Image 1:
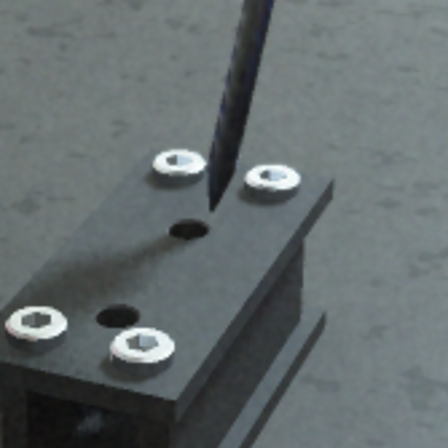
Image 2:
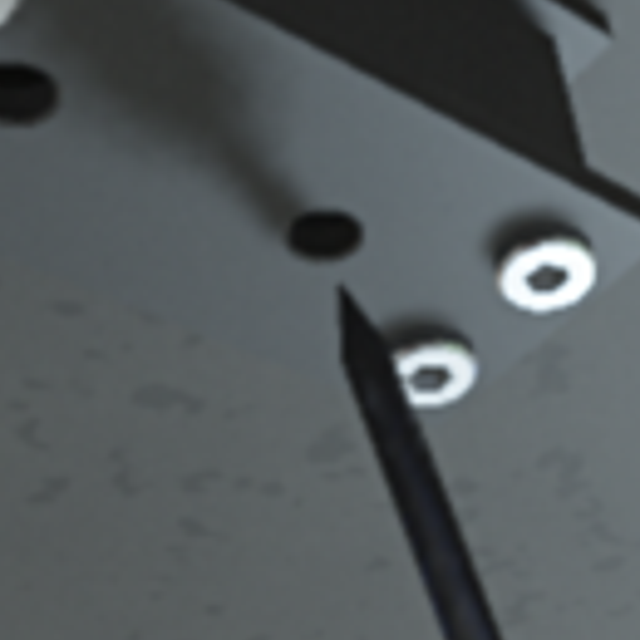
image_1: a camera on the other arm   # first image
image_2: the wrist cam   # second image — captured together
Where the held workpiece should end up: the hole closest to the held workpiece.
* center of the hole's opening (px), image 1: (188, 229)
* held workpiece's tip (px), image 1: (211, 211)
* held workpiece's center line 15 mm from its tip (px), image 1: (241, 77)
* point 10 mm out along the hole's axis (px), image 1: (188, 146)
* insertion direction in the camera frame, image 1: [0.07, 0.86, 0.51]
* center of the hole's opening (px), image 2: (324, 237)
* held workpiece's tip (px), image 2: (339, 285)
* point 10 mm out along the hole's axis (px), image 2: (343, 370)
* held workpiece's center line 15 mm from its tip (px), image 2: (426, 513)
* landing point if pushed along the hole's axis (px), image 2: (337, 269)
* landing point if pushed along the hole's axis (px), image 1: (211, 222)

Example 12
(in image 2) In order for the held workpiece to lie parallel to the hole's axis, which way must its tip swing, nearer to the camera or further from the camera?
further

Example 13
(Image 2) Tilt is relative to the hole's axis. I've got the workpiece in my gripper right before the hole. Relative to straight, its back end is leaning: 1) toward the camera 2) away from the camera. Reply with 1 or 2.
2

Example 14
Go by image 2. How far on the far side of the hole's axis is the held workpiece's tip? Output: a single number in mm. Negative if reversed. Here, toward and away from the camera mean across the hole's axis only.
+2.9

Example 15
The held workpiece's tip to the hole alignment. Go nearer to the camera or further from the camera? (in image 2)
nearer
